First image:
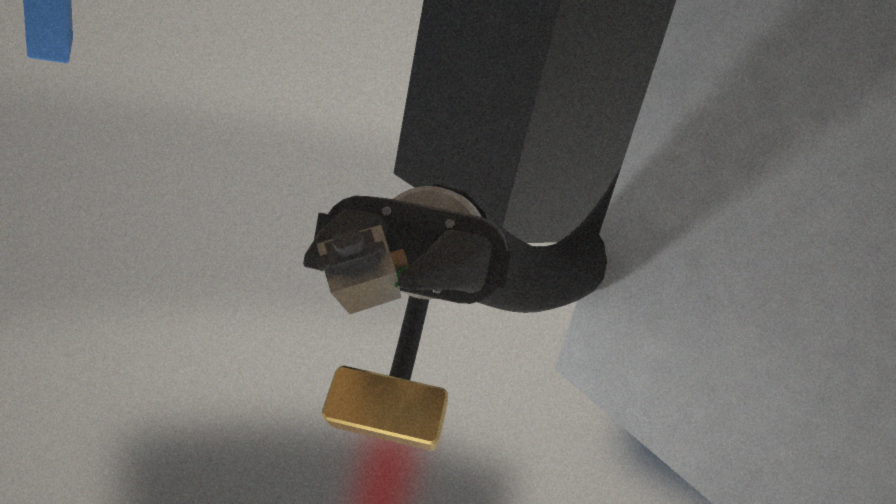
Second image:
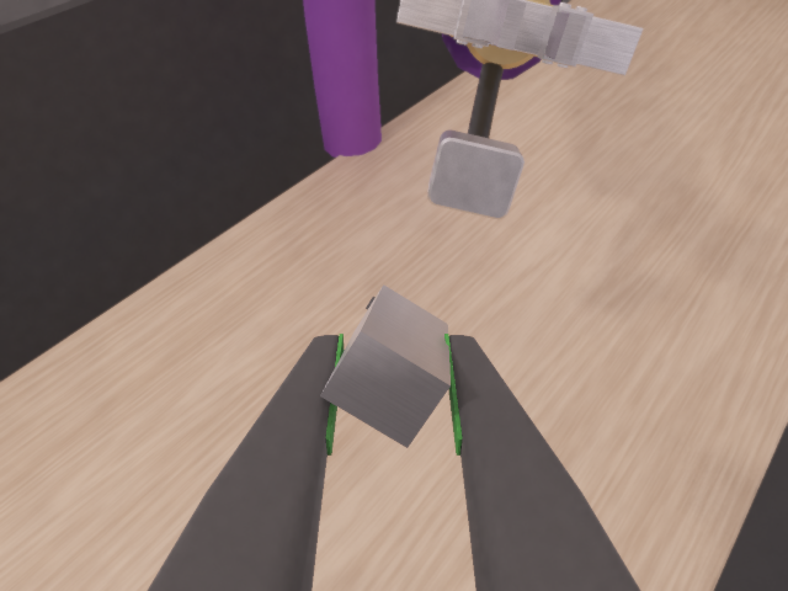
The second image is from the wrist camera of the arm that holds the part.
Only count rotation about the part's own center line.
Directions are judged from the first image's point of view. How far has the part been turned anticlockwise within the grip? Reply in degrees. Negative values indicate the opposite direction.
31
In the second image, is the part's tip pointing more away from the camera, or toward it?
away
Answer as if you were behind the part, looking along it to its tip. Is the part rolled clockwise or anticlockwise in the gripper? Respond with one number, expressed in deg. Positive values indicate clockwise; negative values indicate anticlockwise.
31
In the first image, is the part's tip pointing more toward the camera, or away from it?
toward
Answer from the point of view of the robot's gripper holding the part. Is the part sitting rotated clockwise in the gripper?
yes
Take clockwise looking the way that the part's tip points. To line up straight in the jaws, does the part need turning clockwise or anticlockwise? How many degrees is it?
anticlockwise, 31 degrees
